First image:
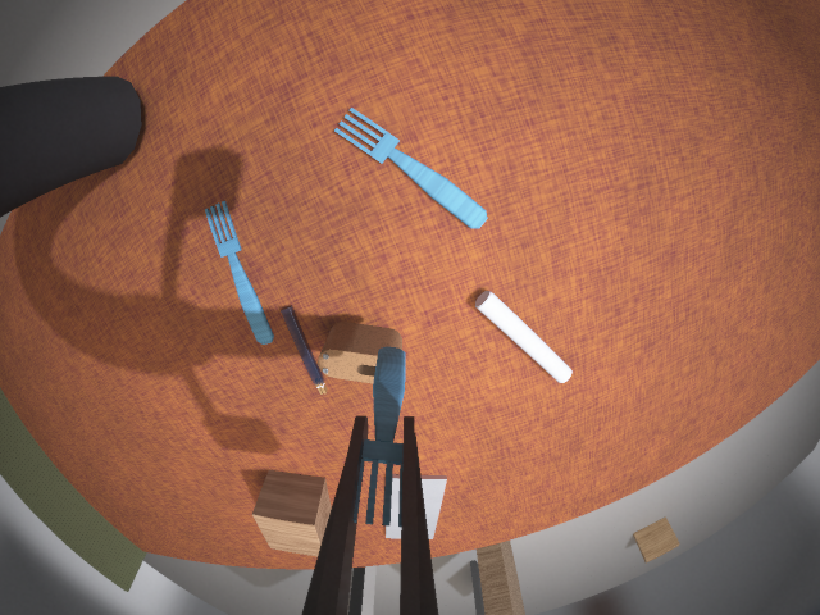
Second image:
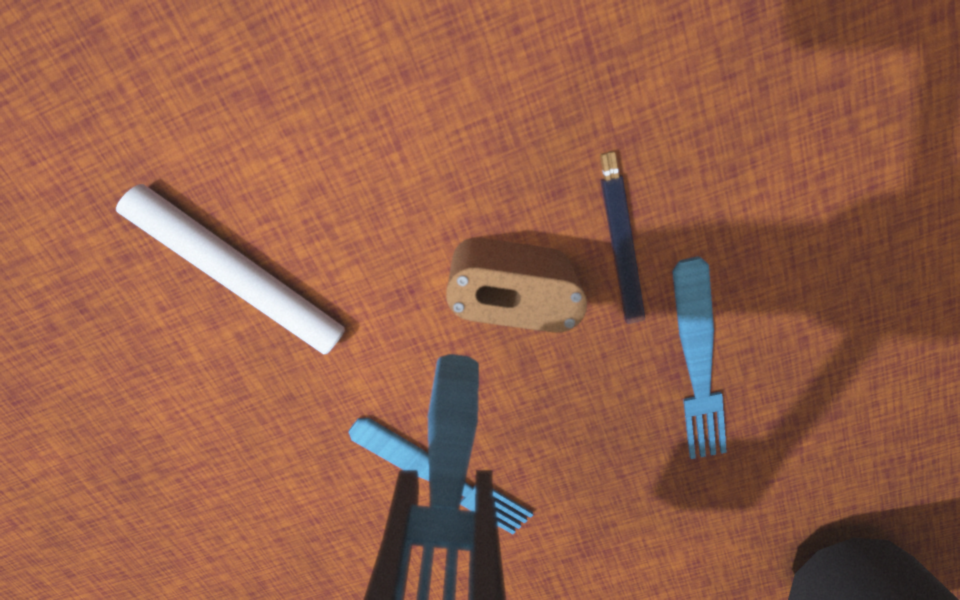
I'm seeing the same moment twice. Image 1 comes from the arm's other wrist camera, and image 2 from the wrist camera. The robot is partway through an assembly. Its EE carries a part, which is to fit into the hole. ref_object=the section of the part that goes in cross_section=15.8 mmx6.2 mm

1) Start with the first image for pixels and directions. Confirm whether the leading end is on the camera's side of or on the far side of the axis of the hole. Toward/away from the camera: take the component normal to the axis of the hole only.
camera's side

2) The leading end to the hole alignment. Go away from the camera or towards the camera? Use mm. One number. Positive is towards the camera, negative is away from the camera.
-24

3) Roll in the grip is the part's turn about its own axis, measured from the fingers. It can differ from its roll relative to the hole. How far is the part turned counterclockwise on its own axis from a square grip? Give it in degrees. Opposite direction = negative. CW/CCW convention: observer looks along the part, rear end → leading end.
-8
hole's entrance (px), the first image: (370, 370)
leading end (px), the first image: (392, 349)
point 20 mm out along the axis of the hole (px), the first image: (367, 389)
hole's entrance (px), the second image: (498, 297)
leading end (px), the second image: (458, 359)
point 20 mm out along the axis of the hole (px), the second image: (499, 319)
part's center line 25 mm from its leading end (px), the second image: (455, 396)
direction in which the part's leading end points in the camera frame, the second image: [0.00, -0.40, 0.92]
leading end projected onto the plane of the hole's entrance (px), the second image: (459, 346)
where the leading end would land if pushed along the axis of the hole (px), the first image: (393, 341)
